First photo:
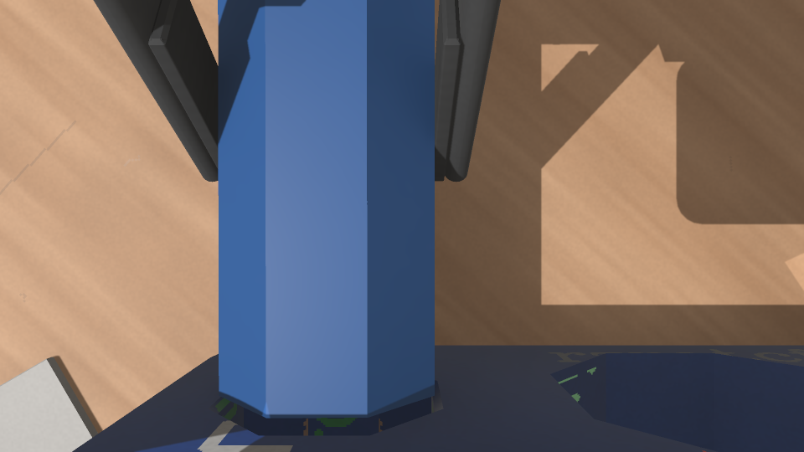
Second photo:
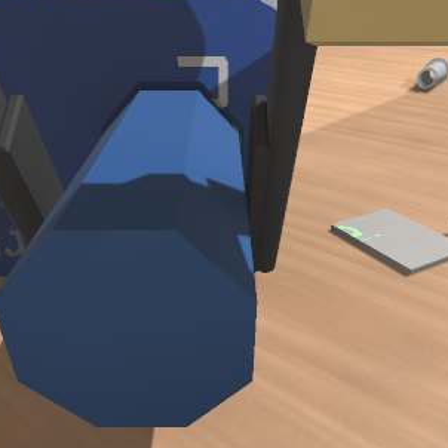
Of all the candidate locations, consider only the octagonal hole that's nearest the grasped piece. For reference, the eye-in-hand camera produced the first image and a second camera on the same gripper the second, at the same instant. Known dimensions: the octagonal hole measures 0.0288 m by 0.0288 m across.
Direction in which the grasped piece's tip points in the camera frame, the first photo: [0.00, 1.00, 0.01]
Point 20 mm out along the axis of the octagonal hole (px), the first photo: (332, 253)
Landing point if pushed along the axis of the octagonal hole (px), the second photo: (173, 157)
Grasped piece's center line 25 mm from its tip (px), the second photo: (162, 206)
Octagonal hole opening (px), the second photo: (173, 157)
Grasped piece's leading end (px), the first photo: (332, 382)
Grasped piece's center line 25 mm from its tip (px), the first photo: (332, 207)
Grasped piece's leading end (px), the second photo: (173, 160)
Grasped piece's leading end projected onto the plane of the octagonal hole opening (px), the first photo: (332, 393)
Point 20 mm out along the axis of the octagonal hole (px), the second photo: (165, 191)
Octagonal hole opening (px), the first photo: (332, 393)

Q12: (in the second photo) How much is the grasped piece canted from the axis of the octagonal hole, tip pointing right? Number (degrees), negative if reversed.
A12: 0
